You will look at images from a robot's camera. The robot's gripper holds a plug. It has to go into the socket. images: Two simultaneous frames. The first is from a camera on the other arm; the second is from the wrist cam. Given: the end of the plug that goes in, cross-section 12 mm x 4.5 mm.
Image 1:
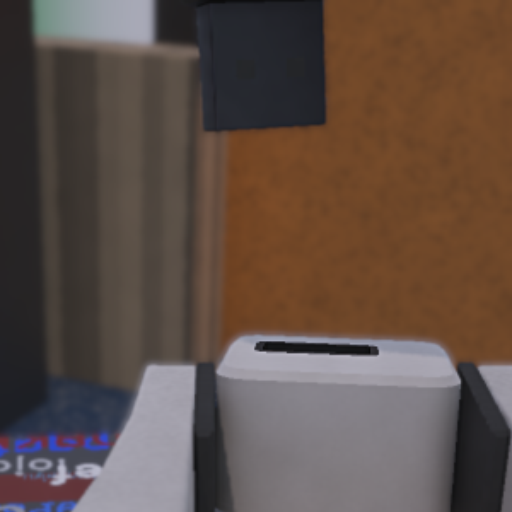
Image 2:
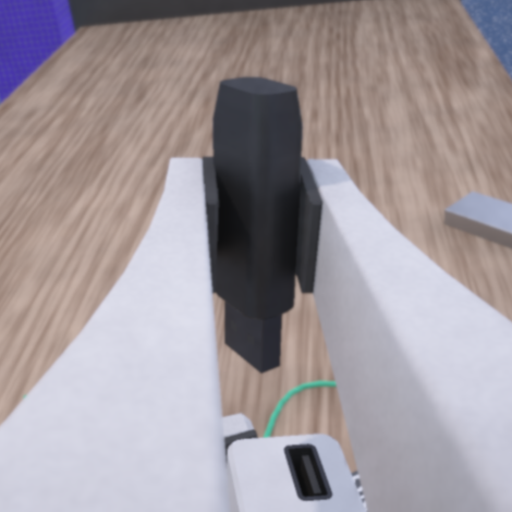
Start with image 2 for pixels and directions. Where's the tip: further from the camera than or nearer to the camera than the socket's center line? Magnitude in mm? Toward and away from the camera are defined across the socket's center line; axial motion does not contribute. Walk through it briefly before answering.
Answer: Image 2: tip at x=251, y=355, socket at x=307, y=471
Image 1: tip at x=265, y=128, socket at x=316, y=348
Let g be the gap along the axis, d the offset away from image 2's camera, and s the offset to the right in image 2
s ≈ -12.7 mm
In image 2 it looks 18.4 mm out along the axis: 0.7 g + 0.71 d + 0.04 s = 18.4
In image 1 it looks -6.2 mm across the axis (right is positive): -0.95 d + 0.3 s = -6.2
Solving: g = 24.5 mm, d = 2.5 mm
So: Further, 2.5 mm
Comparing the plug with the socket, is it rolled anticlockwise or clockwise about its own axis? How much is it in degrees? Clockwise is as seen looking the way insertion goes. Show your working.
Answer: Across its tip, its midline runs from x=241, y=358 to x=261, y=351
Matched to the socket, that would run from x=239, y=356 to x=263, y=354
So it's rolled about 25° anticlockwise
So: Anticlockwise, 25 degrees
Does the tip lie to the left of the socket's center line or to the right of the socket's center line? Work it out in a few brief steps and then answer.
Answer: Tip at x=251, y=355, socket at x=307, y=471
Gap along the axis ≈ 24.4 mm
Pushed straight in, it lands at x=244, y=452
Its miss has a component of 64.4 px to the left
Scale that way ≈ 5.06 px/mm
Offset = 64.4 / 5.06 = 12.7 mm
So: Left
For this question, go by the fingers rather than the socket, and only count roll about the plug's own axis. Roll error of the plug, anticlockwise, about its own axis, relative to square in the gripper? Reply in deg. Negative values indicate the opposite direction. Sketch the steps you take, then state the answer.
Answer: Across its tip, its midline runs from x=241, y=358 to x=261, y=351
Square in the fingers, that would run from x=239, y=355 to x=263, y=354
So it's rolled about 31° anticlockwise
So: 31
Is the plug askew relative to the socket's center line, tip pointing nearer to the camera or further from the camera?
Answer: Nearer
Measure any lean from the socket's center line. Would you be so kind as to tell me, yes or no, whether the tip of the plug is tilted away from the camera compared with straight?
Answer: No
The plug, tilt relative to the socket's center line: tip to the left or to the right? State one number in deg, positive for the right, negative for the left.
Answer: 3
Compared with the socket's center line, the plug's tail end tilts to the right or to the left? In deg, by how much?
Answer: Left, 3 degrees
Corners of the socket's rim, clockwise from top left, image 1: x=264, y=342, x=369, y=346, x=370, y=354, x=261, y=350
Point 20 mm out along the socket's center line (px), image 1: x=324, y=172
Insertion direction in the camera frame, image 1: [-0.02, 0.96, 0.28]
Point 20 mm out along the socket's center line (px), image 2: x=317, y=391
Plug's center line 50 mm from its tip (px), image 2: x=257, y=89
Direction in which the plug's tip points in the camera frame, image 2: [0.01, 0.92, 0.39]
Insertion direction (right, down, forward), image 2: [-0.03, 0.89, 0.45]
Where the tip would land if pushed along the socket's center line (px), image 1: x=258, y=365
